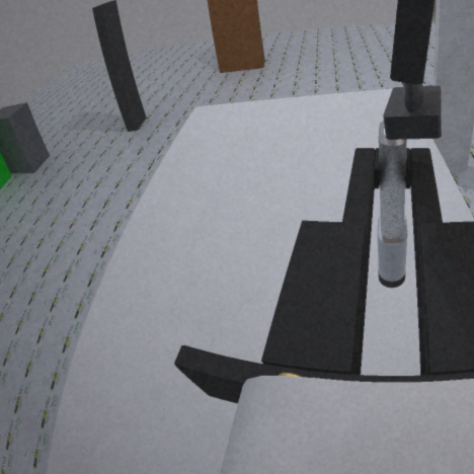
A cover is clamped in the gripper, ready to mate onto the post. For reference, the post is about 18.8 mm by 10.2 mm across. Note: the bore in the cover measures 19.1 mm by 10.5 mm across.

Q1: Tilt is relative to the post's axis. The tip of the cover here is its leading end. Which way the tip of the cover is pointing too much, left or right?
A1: It points too much to the right.
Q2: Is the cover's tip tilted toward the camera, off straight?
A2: Yes.
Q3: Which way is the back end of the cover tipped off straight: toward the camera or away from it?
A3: The back end is tipped away from the camera.
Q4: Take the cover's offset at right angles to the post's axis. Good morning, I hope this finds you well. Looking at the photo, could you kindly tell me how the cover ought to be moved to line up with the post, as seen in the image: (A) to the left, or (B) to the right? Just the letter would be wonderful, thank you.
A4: A
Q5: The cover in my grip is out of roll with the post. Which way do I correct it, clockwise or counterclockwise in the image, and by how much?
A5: Counterclockwise, by 7°.
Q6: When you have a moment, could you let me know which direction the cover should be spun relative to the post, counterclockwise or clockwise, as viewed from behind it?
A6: Counterclockwise
